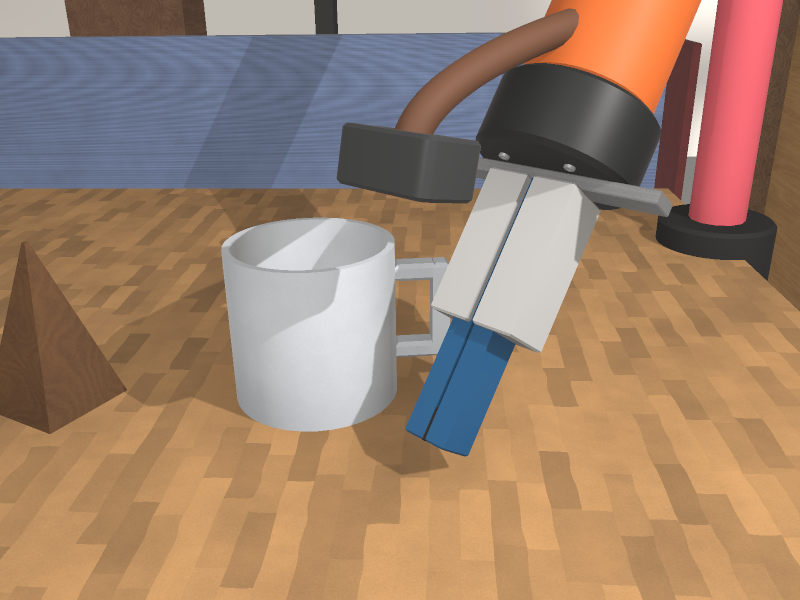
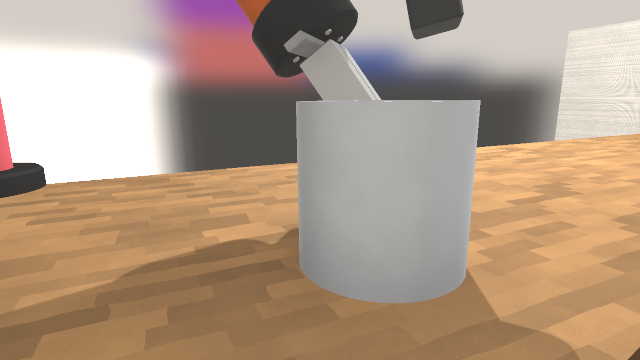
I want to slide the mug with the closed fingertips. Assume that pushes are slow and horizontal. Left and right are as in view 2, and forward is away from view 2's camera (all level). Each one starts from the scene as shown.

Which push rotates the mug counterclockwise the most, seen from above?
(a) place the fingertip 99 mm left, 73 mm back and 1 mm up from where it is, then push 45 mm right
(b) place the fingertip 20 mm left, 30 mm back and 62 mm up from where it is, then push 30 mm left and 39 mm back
(b)

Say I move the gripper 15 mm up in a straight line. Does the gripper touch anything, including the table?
No

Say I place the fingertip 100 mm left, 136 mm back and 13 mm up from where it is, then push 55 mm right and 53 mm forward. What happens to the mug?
It slides along with almost no turn.
